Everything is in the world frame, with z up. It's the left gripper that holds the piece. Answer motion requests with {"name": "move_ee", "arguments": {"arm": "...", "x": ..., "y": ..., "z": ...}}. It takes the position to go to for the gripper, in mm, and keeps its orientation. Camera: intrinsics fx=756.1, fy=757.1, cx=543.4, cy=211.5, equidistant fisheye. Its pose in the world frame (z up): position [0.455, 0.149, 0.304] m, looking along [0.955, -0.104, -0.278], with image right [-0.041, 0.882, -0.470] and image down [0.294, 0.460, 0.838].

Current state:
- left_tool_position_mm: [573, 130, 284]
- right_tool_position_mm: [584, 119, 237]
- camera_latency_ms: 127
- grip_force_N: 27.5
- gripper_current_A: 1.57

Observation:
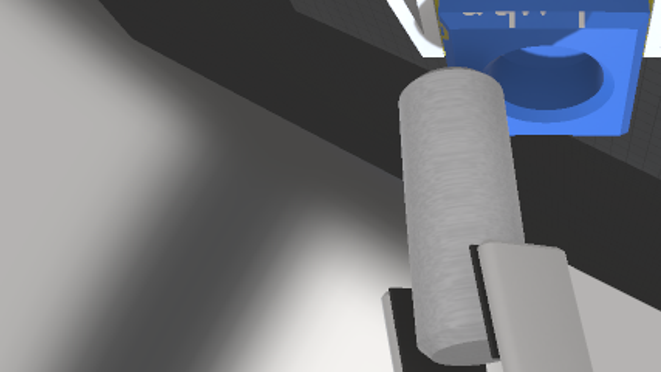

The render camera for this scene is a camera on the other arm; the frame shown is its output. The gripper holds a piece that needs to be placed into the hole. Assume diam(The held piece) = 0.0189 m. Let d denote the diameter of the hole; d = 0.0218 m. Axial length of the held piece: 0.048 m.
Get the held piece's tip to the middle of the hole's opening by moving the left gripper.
{"name": "move_ee", "arguments": {"arm": "left", "x": 577, "y": 144, "z": 273}}

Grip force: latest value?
27.5 N
